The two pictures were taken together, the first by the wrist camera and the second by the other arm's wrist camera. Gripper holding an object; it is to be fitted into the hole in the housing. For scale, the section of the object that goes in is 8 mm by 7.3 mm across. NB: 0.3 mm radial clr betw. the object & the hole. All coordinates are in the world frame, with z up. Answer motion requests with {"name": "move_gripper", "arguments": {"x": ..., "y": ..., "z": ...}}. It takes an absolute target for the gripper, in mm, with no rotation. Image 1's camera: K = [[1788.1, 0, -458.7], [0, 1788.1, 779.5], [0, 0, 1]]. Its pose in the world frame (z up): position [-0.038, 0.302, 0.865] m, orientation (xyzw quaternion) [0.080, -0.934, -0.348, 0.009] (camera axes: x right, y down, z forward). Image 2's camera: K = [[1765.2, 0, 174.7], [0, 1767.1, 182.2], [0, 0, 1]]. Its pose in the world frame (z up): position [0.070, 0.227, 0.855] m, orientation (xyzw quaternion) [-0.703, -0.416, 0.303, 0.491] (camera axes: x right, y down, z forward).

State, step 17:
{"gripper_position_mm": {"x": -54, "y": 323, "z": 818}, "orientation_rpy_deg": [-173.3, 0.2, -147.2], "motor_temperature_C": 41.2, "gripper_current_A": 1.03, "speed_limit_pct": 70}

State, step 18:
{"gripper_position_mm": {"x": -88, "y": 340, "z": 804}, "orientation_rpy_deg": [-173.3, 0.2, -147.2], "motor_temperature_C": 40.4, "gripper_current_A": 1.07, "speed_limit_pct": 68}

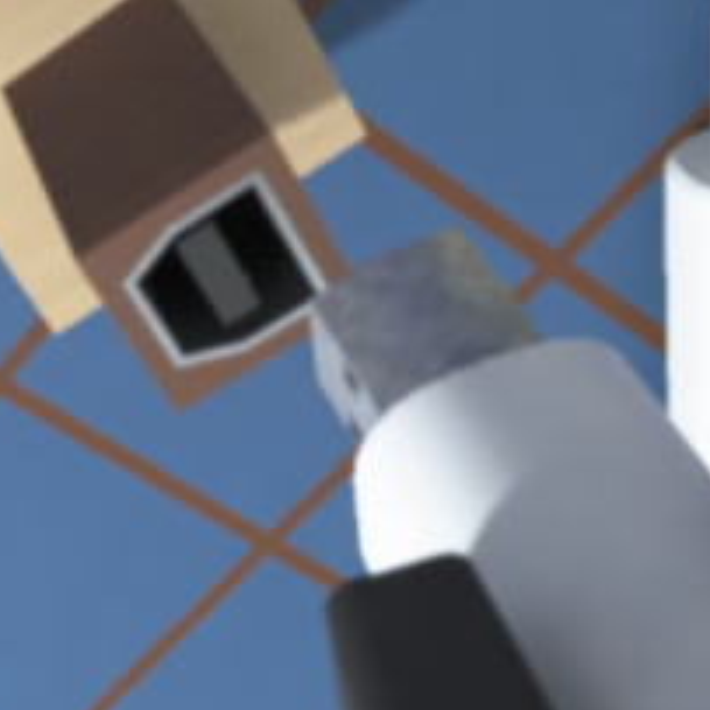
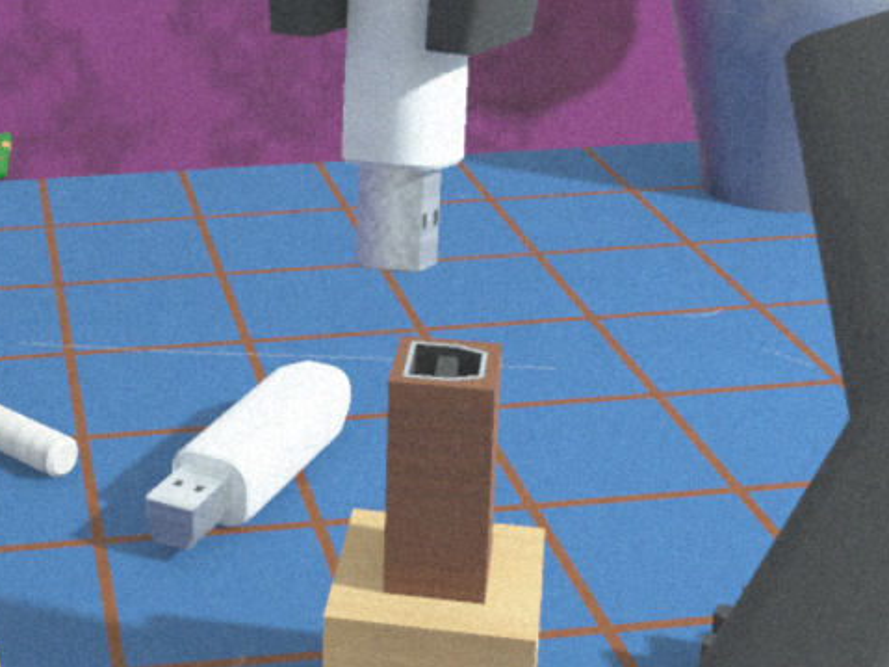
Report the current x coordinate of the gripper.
-88 mm
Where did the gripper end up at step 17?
{"x": -54, "y": 323, "z": 818}
